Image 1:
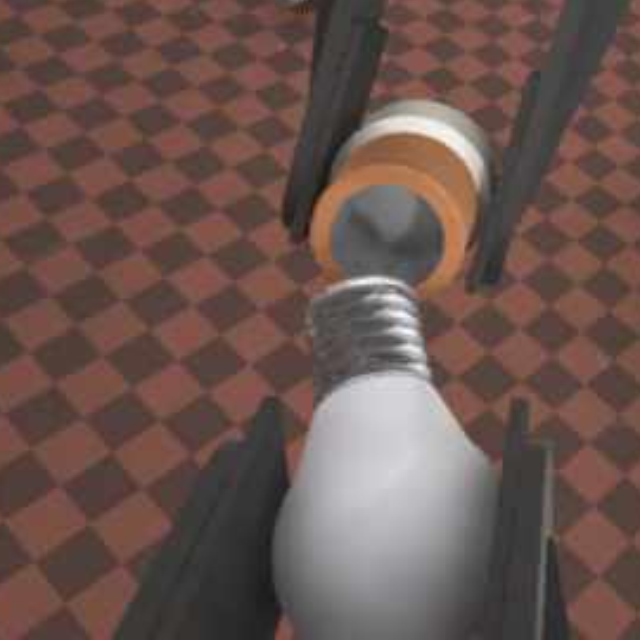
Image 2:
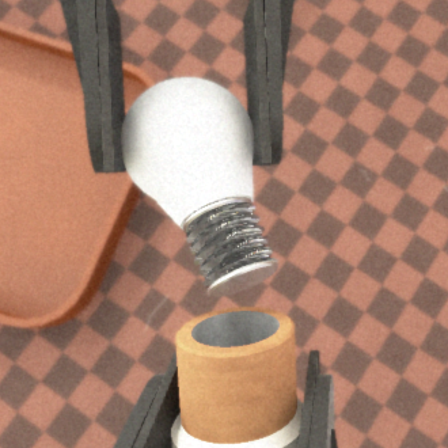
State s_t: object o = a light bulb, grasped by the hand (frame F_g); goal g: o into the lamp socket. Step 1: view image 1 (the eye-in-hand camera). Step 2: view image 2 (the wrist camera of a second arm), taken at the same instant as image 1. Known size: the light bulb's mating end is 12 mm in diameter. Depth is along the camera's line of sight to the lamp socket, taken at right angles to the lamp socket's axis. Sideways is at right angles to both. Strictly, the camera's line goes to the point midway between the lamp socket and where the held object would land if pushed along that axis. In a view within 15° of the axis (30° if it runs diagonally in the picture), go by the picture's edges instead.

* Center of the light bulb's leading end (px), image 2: (244, 281)
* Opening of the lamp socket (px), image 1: (387, 239)
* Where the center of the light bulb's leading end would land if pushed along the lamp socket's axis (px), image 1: (370, 286)
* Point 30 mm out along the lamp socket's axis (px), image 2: (225, 122)
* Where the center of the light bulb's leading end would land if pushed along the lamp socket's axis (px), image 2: (246, 312)
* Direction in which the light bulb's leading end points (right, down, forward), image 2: [0.42, 0.85, -0.31]
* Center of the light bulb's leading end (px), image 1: (361, 305)
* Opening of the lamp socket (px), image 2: (236, 327)

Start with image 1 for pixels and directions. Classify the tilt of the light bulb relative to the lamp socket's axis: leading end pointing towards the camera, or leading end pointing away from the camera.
Towards

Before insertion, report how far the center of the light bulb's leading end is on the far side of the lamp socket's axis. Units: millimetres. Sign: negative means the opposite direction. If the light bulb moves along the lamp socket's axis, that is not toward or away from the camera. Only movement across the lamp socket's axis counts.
+5.8

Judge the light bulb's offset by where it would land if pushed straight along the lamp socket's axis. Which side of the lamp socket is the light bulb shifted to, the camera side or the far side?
The far side, 5.8 mm.
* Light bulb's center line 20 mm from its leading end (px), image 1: (387, 485)
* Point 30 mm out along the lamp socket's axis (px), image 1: (317, 375)

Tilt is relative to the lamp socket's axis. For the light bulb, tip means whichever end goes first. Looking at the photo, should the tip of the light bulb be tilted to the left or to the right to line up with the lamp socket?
To the right.
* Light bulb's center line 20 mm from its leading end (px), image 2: (200, 170)

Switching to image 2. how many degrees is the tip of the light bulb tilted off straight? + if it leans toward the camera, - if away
+33°

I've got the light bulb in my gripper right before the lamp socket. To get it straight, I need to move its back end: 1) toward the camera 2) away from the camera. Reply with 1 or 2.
1
